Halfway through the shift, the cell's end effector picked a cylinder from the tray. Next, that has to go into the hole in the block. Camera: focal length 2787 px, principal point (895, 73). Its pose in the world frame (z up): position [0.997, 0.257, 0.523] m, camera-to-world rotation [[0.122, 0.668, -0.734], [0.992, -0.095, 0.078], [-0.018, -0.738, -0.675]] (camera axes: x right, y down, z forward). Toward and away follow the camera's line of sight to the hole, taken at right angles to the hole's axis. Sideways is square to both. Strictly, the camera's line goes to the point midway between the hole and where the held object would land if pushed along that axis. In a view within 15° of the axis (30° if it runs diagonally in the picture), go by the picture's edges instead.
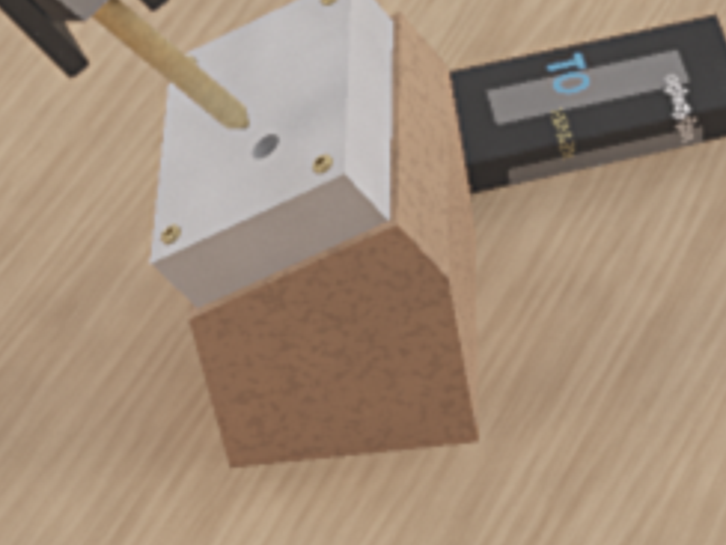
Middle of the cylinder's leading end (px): (245, 125)
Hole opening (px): (265, 146)
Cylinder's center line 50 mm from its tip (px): (101, 4)
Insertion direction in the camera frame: [0.44, 0.63, 0.64]
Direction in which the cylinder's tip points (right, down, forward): [0.44, 0.52, 0.73]
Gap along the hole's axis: 7 mm
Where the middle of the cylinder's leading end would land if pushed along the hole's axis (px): (264, 145)
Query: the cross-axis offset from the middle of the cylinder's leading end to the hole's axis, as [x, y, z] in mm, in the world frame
[0.7, 0.3, 0.1]
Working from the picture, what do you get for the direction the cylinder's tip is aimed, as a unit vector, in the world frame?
[-0.13, 0.44, -0.89]
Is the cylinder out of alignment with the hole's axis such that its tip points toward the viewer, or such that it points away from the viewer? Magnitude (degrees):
Away, 6 degrees
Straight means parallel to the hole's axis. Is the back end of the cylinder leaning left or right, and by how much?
Left, 5°
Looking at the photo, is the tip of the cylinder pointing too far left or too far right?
It's pointing too far right.
